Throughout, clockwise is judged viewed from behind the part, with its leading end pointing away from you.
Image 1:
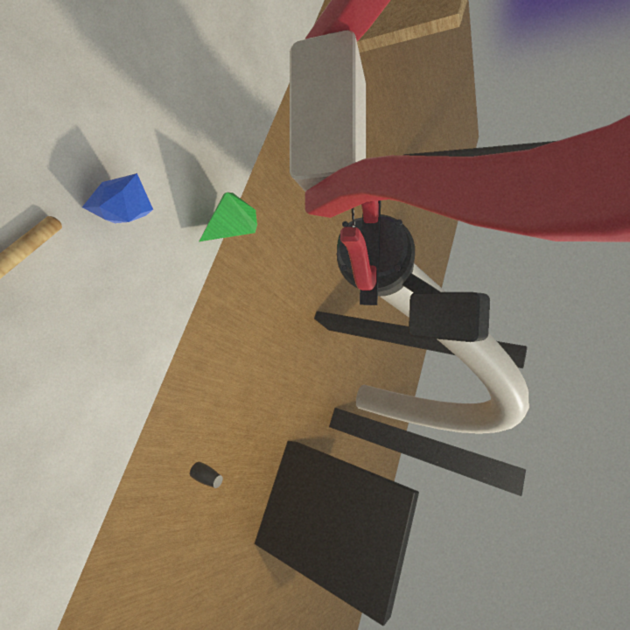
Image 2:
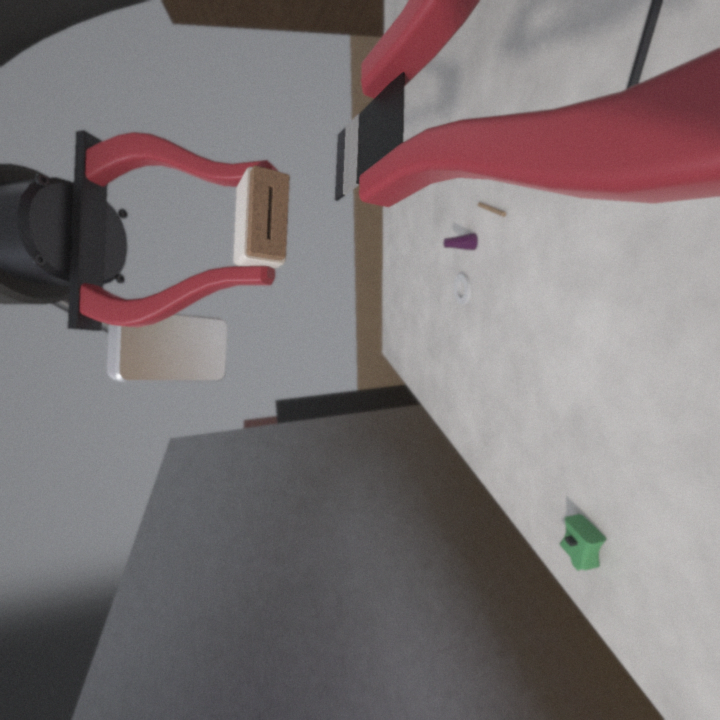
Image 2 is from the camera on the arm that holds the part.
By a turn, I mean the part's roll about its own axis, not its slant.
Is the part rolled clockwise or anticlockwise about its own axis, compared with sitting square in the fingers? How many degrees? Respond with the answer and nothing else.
6° clockwise
